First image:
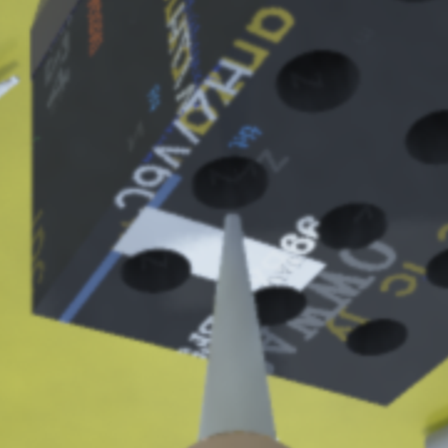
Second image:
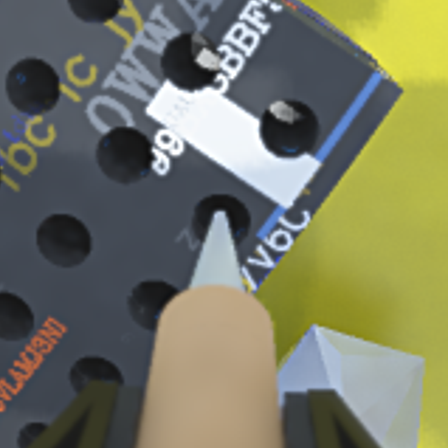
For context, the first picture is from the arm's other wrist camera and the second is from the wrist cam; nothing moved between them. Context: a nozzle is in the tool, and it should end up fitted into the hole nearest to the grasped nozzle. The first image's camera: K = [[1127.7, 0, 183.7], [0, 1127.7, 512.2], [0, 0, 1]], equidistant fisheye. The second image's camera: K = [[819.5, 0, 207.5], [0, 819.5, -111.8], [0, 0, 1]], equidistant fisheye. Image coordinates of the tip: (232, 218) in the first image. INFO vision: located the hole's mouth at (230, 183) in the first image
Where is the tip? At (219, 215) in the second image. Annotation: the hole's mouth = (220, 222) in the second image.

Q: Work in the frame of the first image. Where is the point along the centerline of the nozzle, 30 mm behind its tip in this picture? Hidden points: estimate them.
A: (236, 414)
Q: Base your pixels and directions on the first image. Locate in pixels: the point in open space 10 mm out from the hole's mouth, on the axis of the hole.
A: (239, 244)
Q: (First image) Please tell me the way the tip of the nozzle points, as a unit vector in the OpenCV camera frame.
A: [0.01, -0.85, 0.53]
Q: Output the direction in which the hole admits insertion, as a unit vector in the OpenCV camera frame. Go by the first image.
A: [-0.08, -0.89, 0.45]
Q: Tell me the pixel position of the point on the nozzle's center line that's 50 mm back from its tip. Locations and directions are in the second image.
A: (212, 393)
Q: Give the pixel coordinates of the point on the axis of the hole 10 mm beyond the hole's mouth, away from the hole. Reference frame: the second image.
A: (214, 240)
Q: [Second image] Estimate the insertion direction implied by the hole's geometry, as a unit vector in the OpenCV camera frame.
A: [0.11, 0.12, 0.99]
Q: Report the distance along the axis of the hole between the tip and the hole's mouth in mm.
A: 3.9 mm
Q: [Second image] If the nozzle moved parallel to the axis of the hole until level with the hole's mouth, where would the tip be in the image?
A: (222, 209)
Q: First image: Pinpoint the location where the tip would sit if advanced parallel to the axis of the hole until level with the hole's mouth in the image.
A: (229, 195)
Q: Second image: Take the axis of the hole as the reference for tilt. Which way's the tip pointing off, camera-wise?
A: Toward the camera.
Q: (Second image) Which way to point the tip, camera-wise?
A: Away from the camera.
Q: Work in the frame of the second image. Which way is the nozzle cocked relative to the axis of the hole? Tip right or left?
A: Left
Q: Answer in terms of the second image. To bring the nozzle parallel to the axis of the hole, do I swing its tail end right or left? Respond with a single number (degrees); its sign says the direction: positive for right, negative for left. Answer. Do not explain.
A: -6
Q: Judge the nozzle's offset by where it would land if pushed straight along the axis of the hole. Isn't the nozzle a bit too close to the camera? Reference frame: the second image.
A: Yes
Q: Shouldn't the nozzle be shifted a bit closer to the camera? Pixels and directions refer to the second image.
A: No
